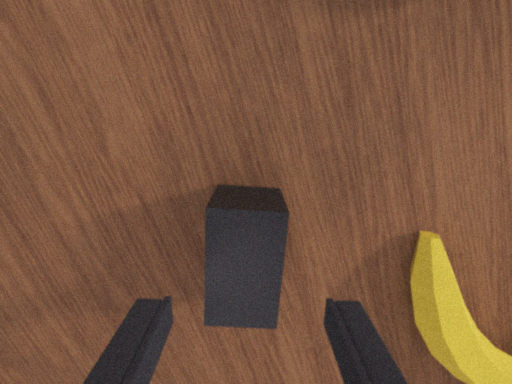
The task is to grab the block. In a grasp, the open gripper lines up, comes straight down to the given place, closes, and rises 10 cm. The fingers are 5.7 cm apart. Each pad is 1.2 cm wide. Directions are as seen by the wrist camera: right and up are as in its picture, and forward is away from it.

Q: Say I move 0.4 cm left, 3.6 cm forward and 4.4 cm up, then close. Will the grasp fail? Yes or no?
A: No
